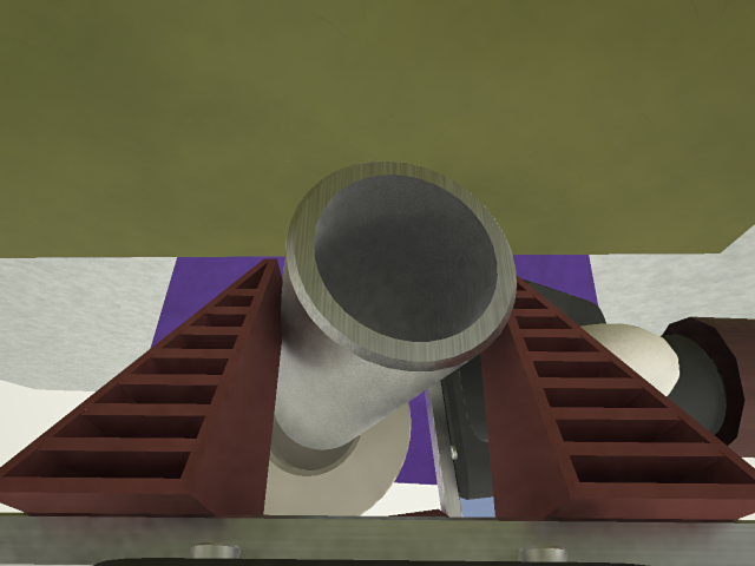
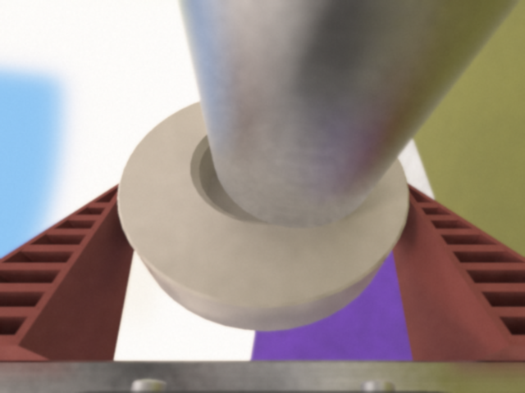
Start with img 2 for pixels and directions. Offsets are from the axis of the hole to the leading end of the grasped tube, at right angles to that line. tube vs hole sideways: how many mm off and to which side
7 mm, right
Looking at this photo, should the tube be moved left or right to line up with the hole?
It should be moved left.
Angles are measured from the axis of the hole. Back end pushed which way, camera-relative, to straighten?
Away from the camera.
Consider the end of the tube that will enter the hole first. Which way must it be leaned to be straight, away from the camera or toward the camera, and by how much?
Toward the camera, 13°
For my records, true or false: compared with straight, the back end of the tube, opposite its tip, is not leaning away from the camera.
True
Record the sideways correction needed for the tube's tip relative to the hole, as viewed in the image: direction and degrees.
Right, 3°
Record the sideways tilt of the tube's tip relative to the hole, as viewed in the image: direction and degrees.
Left, 3°
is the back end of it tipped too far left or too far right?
right
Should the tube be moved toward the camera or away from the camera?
away from the camera
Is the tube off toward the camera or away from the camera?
toward the camera
